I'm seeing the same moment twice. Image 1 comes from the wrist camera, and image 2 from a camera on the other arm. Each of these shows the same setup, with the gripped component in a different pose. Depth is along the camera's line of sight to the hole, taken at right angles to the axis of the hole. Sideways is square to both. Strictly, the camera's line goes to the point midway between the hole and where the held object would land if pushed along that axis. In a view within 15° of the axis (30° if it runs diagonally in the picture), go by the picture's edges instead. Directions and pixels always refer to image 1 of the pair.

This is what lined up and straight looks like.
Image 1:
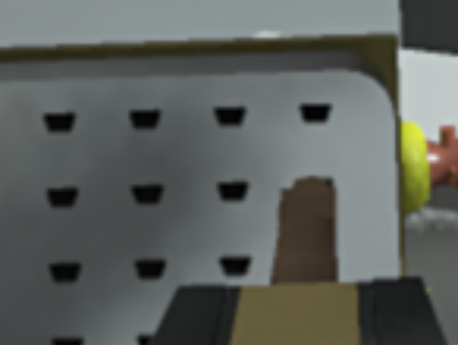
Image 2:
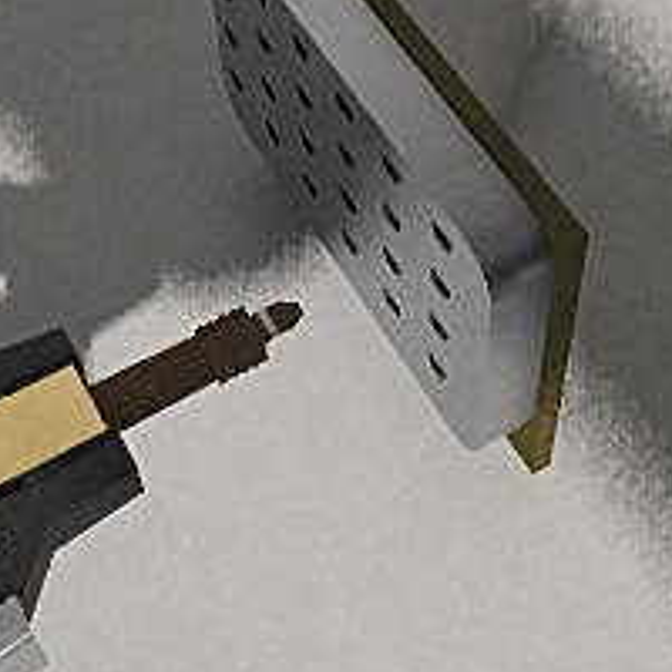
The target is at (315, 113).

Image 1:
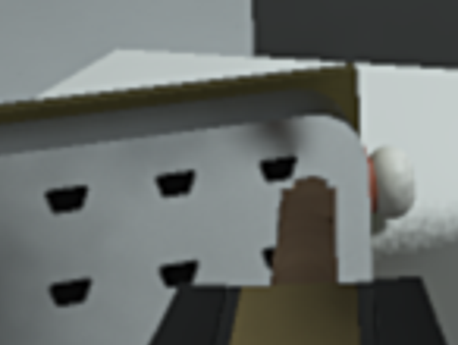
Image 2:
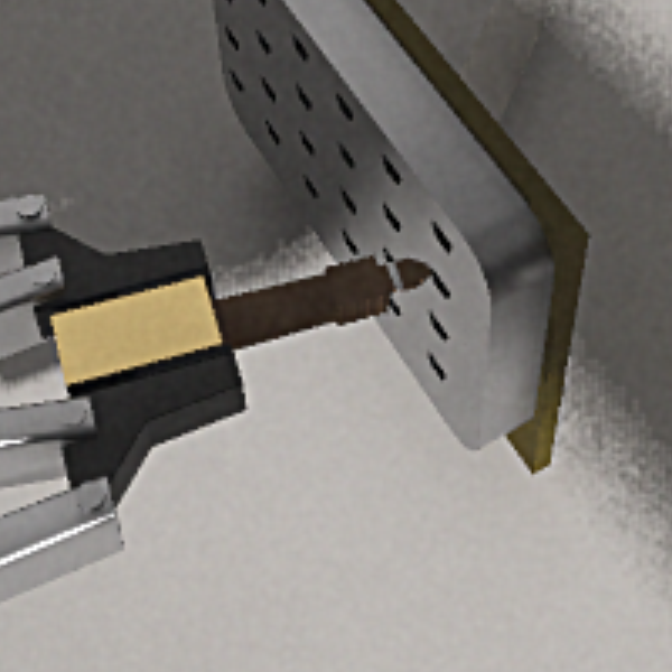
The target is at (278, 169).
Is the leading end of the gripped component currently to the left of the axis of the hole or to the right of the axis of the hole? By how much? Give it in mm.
5 mm right
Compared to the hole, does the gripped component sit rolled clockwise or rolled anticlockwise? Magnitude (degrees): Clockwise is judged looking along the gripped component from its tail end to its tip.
0°
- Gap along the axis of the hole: 6 mm

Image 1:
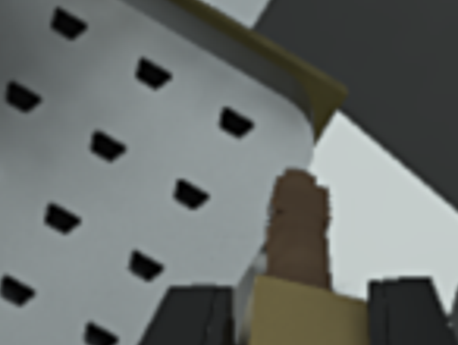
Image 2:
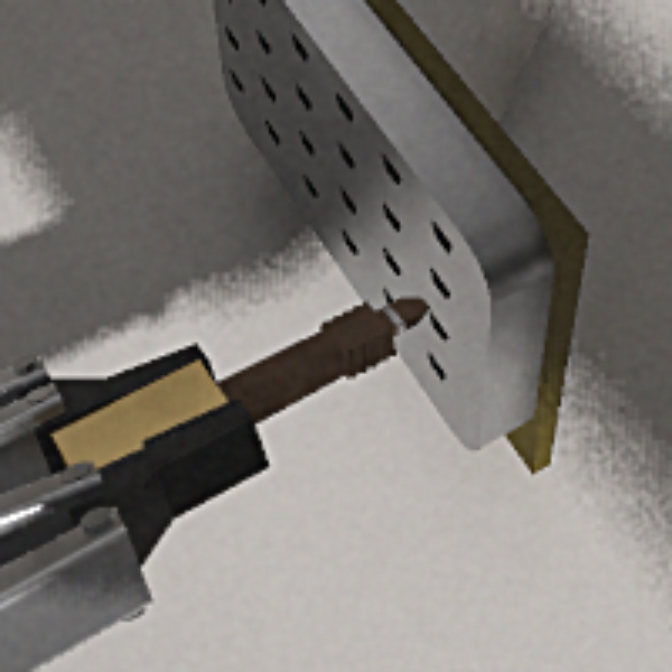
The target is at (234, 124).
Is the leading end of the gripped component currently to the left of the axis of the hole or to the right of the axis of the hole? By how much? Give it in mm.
12 mm right
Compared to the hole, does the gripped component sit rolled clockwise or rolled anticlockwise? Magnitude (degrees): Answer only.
17° anticlockwise
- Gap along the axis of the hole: 11 mm

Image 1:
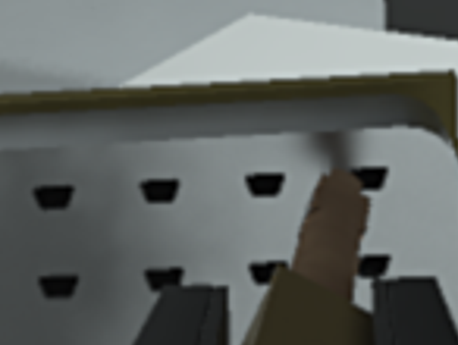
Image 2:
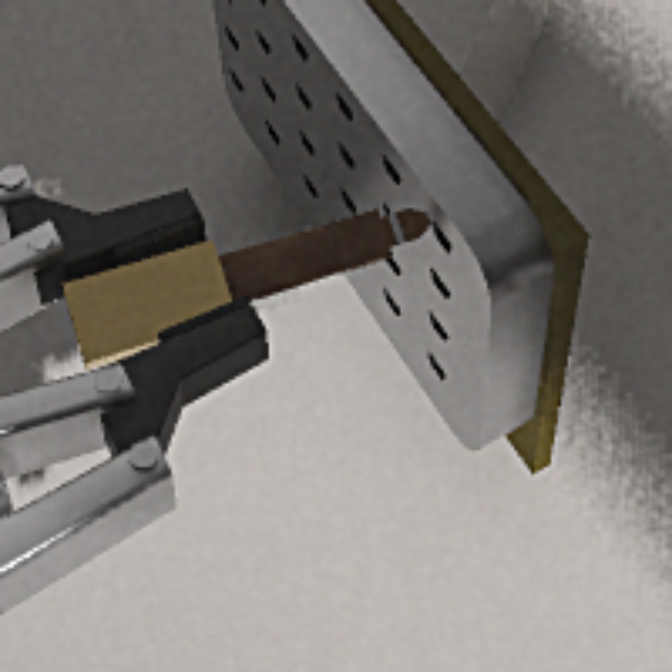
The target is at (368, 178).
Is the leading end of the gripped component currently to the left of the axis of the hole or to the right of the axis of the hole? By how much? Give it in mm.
4 mm left
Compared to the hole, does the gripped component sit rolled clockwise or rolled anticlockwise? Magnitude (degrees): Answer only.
27° clockwise
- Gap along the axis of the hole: 0 mm
